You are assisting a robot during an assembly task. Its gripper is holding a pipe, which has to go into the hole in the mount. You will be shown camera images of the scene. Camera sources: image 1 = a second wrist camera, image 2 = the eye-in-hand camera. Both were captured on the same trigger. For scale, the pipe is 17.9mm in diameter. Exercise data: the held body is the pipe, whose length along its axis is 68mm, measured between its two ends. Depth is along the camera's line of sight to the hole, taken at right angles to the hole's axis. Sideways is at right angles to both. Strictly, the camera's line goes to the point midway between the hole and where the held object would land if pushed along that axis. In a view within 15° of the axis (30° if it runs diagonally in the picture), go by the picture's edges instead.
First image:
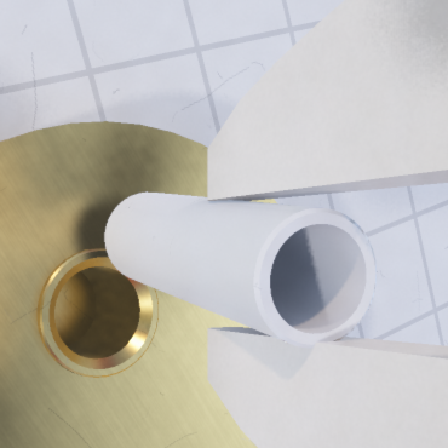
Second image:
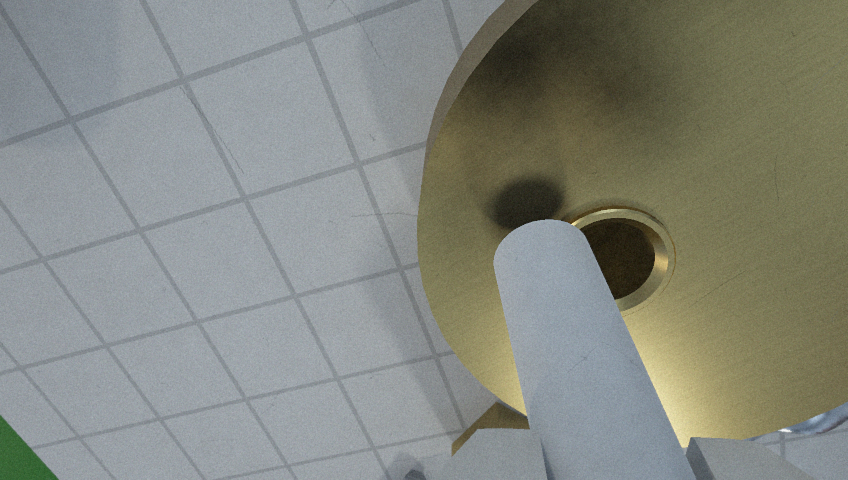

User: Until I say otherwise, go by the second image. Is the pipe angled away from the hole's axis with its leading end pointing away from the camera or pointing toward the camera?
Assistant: toward
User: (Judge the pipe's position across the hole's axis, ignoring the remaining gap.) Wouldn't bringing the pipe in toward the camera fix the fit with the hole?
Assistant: No
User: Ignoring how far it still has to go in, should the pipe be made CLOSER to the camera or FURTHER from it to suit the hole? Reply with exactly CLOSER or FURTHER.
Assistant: FURTHER
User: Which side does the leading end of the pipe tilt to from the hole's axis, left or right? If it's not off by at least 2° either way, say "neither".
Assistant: neither
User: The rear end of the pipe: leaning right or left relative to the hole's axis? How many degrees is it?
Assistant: right, 0.8°
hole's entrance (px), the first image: (102,313)
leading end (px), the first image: (148,237)
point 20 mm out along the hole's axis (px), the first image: (148,320)
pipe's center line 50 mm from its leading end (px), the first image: (258,264)
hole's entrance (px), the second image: (609,268)
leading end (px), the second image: (541,258)
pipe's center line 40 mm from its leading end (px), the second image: (606,452)
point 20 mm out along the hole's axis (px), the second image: (638,328)
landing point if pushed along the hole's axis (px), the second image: (535,239)
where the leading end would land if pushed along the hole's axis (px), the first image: (131,237)
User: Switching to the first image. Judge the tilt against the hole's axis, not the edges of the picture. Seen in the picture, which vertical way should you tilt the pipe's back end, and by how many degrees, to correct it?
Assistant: Up, 5.6°
